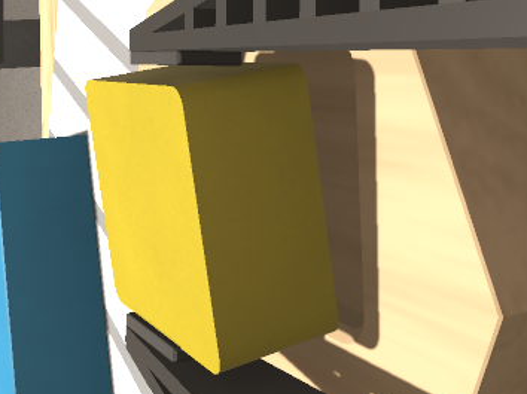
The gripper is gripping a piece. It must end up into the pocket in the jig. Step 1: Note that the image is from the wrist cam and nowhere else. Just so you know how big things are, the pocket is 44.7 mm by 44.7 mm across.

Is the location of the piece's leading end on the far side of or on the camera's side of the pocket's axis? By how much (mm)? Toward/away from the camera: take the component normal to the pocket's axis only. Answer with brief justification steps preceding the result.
Leading end at (251, 181), pocket at (272, 173)
Gap along the axis ≈ 4.6 mm
Pushed straight in, it lands at (273, 179)
Its miss has a component of 0.7 px towards the camera
Scale that way ≈ 2.95 px/mm
Offset = 0.7 / 2.95 = 0.2 mm
Final answer: 0.2 mm to the camera's side
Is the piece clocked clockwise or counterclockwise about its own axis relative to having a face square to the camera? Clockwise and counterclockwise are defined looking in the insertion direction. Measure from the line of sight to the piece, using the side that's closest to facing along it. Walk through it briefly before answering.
Across its leading end, its midline runs from (235, 62) to (268, 298)
Square to the camera, that would run from (220, 66) to (284, 303)
So it's rolled about 15° clockwise
Final answer: clockwise
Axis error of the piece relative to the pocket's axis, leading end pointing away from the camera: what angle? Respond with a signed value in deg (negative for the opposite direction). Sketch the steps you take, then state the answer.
If it were straight, the piece would be seen about 60° from end-on
It's seen about 62° from end-on
Its tail end leans 62 - 60 = 2° away from the camera, so its leading end points towards the camera
Final answer: -2
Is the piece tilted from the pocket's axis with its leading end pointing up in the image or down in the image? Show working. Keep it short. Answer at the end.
Leading end at (251, 181)
20 mm back along its center line: (147, 208)
If it were straight, that would be at (147, 195)
The difference has a component of 13.3 px down in the image
At about 6.15 px/mm, that's 13.3 / 6.15 = 2.2 mm
Its tail end leans asin(2.2 / 20) = 6° that way, so its leading end points up in the image
Final answer: up
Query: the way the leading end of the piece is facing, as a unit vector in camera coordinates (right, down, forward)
[0.90, -0.16, 0.41]
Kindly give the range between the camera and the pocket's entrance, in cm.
14.5 cm
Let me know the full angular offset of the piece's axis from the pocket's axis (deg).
6
